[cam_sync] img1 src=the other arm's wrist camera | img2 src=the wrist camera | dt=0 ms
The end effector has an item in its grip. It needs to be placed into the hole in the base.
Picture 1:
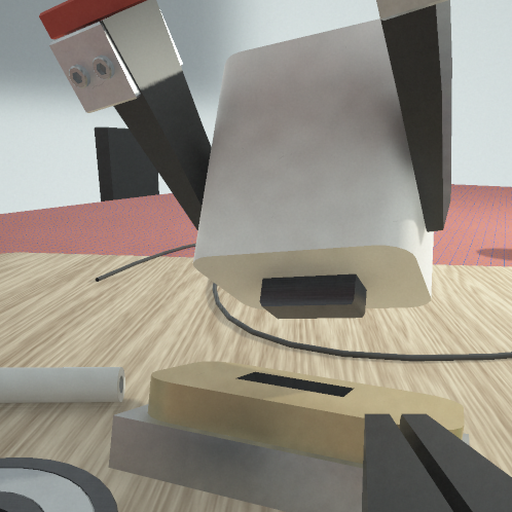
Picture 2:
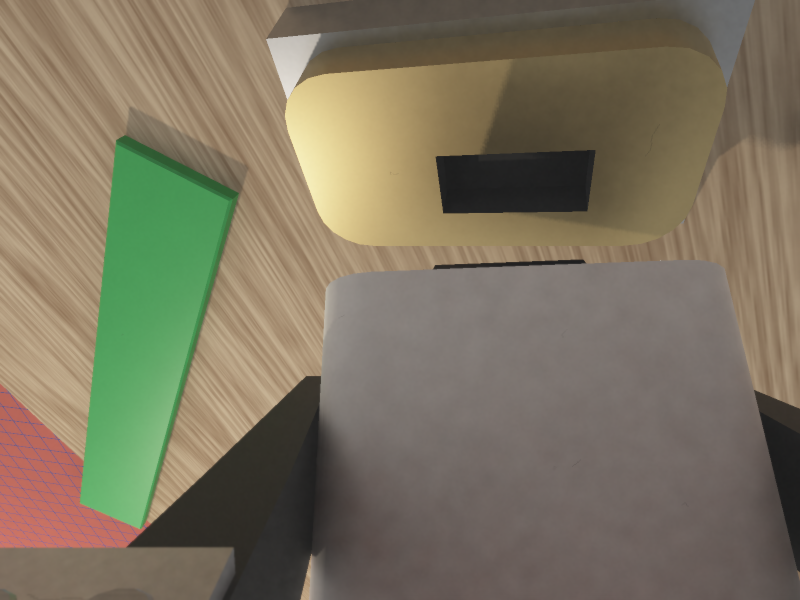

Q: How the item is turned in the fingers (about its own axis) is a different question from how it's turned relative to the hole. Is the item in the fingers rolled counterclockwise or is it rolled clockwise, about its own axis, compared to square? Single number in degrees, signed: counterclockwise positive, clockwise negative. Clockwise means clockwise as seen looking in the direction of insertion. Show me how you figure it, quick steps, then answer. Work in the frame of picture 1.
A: Across its tip, its midline runs from (269, 313) to (357, 311)
Square in the fingers, that would run from (271, 314) to (355, 310)
So it's rolled about 5° counterclockwise
=> 5
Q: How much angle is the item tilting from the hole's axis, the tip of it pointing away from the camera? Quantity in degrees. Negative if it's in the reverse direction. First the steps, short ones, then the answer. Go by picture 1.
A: If it were straight, the item would be seen about 87° from end-on
It's seen about 107° from end-on
Its back end leans 107 - 87 = 20° farther from the camera, so its tip points closer to the camera
=> -20
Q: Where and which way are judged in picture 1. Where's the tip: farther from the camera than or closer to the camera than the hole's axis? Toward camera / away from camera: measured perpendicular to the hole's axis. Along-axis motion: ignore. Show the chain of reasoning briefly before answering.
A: Picture 1: tip at (312, 312), hole at (295, 383)
Picture 2: tip at (505, 275), hole at (512, 184)
Let g be the gap along the axis, d the offset away from picture 1's camera, and s the offset to the right in picture 1
s ≈ 2.1 mm
In picture 1 it looks 19.4 mm out along the axis: 0.98 g + 0.18 d = 19.4
In picture 2 it looks 15.9 mm out along the axis: 0.62 g + 0.74 d + 0.24 s = 15.9
Solving: g = 18.9 mm, d = 5.0 mm
=> Farther
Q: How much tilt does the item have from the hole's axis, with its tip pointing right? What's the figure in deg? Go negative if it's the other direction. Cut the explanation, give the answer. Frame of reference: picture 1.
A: 1
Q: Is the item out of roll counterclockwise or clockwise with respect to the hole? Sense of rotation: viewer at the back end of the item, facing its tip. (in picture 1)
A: Clockwise
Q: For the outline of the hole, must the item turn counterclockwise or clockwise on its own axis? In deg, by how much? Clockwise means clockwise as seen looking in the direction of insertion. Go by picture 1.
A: Counterclockwise, 6 degrees
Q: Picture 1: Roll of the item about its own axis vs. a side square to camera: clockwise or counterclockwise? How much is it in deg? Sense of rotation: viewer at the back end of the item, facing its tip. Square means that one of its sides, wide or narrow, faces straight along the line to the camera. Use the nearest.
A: Clockwise, 21 degrees
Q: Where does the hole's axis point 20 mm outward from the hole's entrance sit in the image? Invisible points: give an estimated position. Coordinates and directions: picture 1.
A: (304, 307)
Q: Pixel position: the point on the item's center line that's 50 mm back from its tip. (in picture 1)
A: (327, 148)
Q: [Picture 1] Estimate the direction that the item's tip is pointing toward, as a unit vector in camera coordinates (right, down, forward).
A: [-0.11, 0.96, -0.25]
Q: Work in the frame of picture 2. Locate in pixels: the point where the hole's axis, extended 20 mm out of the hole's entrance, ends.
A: (508, 259)
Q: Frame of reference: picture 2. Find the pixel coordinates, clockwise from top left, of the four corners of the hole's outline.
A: (435, 156), (595, 149), (587, 211), (443, 213)
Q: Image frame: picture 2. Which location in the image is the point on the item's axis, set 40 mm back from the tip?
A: (523, 516)
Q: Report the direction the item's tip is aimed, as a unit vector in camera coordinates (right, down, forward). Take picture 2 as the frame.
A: [0.00, -0.93, 0.36]
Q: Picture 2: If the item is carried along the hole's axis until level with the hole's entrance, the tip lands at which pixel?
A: (509, 205)
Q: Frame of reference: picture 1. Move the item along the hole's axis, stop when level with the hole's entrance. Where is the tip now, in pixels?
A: (304, 381)
